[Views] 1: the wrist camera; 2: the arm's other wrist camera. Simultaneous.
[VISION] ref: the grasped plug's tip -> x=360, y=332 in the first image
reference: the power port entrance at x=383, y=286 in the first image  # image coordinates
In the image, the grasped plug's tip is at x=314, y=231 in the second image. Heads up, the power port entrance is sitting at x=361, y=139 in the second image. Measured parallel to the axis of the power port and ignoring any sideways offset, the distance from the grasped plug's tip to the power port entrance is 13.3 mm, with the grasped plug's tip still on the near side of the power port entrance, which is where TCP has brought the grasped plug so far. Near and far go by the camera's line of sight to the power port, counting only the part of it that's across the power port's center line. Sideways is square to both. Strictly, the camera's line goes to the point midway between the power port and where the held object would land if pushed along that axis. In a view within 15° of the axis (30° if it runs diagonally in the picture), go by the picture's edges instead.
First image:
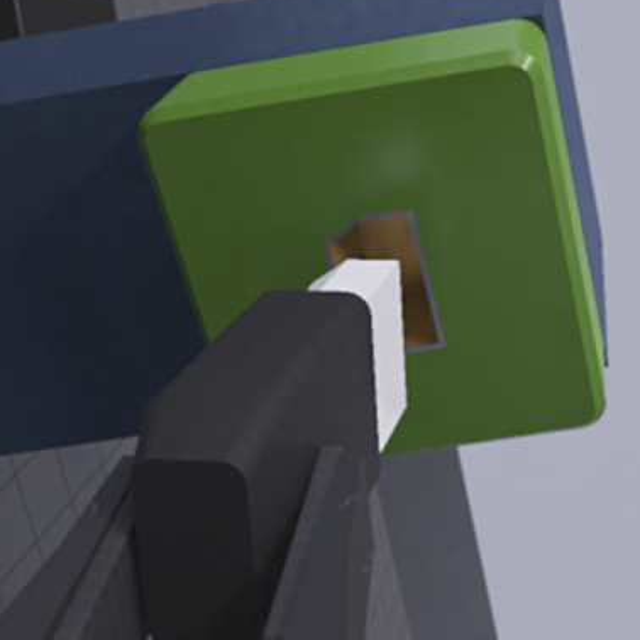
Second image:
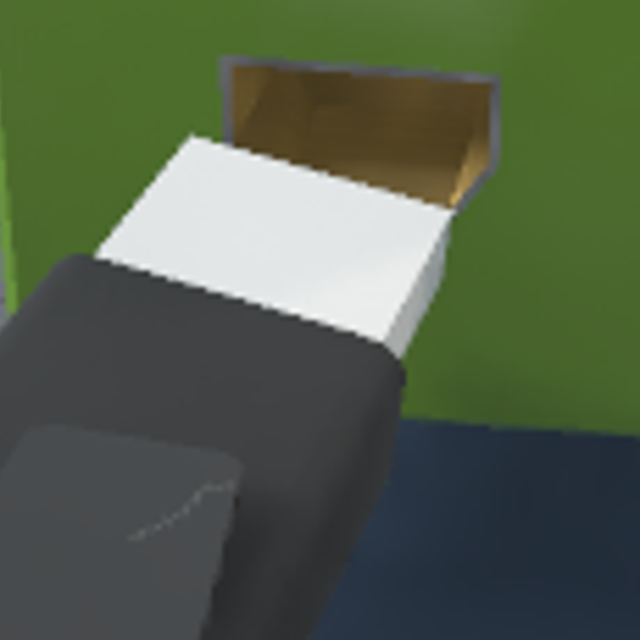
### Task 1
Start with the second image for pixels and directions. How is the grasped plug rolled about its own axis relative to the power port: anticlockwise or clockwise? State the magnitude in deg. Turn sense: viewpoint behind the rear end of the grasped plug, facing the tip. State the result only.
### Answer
clockwise, 9°

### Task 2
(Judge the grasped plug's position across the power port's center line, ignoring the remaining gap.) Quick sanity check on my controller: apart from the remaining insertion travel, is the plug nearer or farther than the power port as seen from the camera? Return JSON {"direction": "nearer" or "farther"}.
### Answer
{"direction": "farther"}

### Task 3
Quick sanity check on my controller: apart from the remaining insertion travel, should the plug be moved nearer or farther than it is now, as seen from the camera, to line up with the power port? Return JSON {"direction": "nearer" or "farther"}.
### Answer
{"direction": "nearer"}

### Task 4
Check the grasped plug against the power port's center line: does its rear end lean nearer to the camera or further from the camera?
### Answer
further

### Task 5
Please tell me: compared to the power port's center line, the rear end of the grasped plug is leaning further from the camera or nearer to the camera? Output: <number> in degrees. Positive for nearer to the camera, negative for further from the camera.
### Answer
-7

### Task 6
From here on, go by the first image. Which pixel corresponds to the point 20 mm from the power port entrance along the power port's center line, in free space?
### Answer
x=355, y=366

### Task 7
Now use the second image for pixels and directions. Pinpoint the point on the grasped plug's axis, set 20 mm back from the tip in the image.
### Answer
x=198, y=412

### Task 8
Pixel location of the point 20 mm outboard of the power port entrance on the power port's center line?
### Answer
x=303, y=277

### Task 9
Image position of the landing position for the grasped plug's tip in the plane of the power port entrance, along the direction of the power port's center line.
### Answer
x=351, y=144

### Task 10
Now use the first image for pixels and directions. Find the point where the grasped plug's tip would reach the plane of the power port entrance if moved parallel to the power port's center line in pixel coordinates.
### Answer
x=378, y=282

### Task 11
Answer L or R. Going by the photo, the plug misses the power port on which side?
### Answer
L

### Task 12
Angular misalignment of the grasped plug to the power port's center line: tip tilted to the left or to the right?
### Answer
right

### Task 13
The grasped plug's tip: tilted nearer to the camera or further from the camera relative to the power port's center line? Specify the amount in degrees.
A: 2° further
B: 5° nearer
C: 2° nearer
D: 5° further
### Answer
D
